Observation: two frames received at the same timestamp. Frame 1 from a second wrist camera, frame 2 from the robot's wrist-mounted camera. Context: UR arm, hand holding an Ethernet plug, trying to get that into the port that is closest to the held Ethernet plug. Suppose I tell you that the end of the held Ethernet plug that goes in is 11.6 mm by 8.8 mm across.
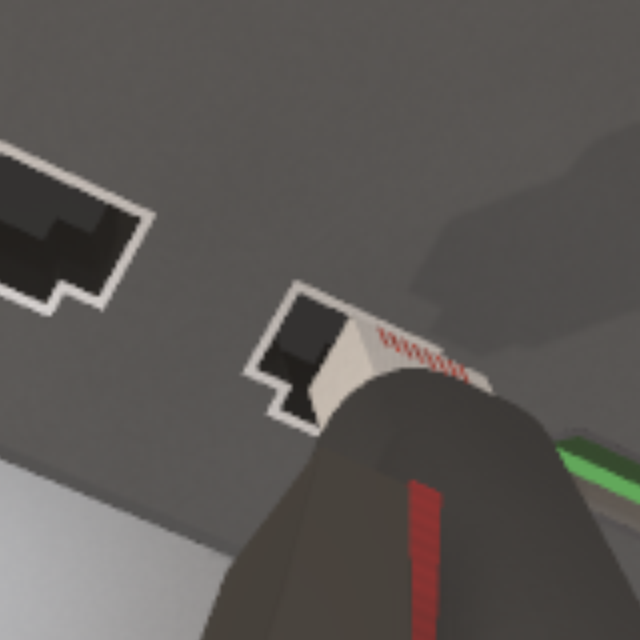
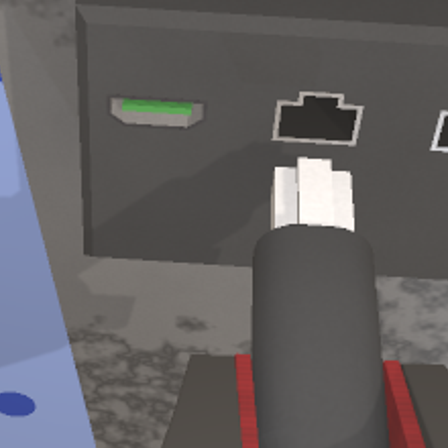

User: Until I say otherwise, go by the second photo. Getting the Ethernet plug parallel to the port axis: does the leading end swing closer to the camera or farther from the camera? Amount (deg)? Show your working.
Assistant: Leading end at (310, 183)
30 mm back along its center line: (315, 337)
If it were straight, that would be at (316, 339)
The difference has a component of 2.5 px closer to the camera
At about 4.42 px/mm, that's 2.5 / 4.42 = 0.6 mm
Its tail end leans asin(0.6 / 30) = 1° that way, so its leading end points farther from the camera
=> 1 deg closer
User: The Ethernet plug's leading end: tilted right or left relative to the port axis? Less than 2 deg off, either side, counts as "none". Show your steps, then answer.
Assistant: Leading end at (310, 183)
30 mm back along its center line: (315, 337)
If it were straight, that would be at (316, 339)
The difference has a component of 1.0 px left
At about 7.38 px/mm, that's 1.0 / 7.38 = 0.1 mm
Its tail end leans asin(0.1 / 30) = 0° that way
=> none
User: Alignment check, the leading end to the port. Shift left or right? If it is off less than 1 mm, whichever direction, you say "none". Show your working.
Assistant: Leading end at (310, 183), port at (317, 123)
Gap along the axis ≈ 10.4 mm
Pushed straight in, it lands at (308, 137)
Its miss has a component of 9.4 px left
Scale that way ≈ 6.24 px/mm
Offset = 9.4 / 6.24 = 1.5 mm
=> right
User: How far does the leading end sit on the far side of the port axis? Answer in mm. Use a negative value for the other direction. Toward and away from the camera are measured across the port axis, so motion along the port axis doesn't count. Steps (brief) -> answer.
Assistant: The second photo: leading end at (310, 183), port at (317, 123)
The first photo: leading end at (396, 381), port at (343, 361)
Let g be the gap along the axis, d the offset away from the second photo's camera, and s the offset to the right in the second photo
s ≈ -1.5 mm
In the second photo it looks 9.3 mm out along the axis: 0.67 g + 0.74 d = 9.3
In the first photo it looks 2.9 mm out along the axis: 0.4 g - 0.7 d - 0.59 s = 2.9
Solving: g = 10.5 mm, d = 3.1 mm
=> 3.1
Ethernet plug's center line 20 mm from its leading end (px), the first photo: (447, 505)
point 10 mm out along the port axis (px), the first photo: (363, 412)
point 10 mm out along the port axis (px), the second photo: (319, 167)
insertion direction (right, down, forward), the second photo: [0.06, -0.70, 0.71]
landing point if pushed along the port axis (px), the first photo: (374, 330)
